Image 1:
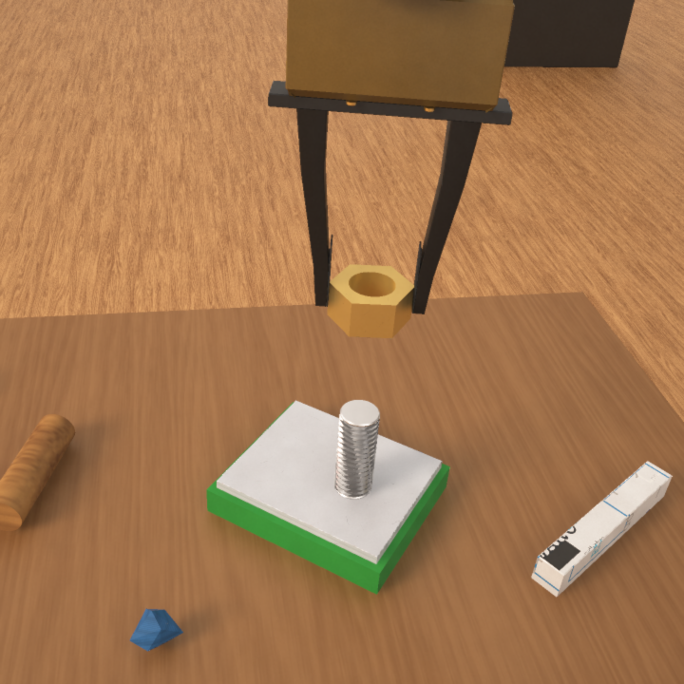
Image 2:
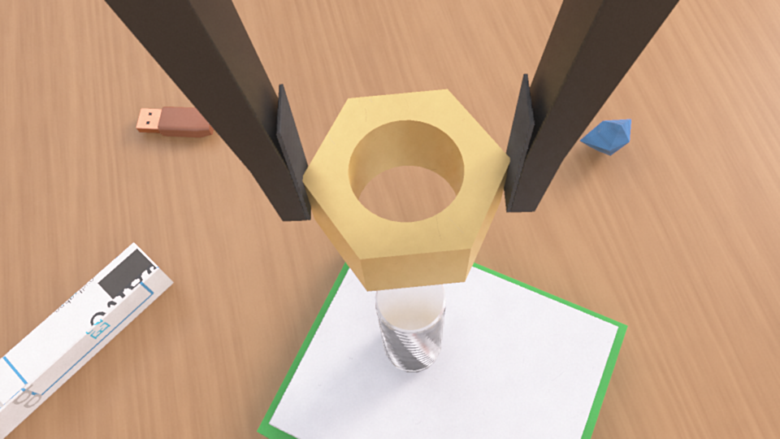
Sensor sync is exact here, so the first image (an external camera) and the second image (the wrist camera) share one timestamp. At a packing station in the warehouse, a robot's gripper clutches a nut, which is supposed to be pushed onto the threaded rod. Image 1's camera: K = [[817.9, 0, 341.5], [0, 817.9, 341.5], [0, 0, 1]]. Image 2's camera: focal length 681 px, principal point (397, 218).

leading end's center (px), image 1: (368, 317)
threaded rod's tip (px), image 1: (360, 411)
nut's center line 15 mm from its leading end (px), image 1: (371, 293)
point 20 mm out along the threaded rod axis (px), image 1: (362, 384)
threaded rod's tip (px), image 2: (410, 297)
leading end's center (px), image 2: (407, 210)
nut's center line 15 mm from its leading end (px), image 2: (406, 181)
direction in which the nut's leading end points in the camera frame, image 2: [0.03, 0.42, 0.91]
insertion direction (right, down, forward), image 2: [0.03, 0.42, 0.91]
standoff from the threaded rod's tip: 65.8 mm
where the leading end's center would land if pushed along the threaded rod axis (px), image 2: (411, 297)
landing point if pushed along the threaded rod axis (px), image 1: (359, 411)
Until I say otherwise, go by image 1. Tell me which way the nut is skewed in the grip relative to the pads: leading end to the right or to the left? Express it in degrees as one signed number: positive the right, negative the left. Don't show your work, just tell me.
0
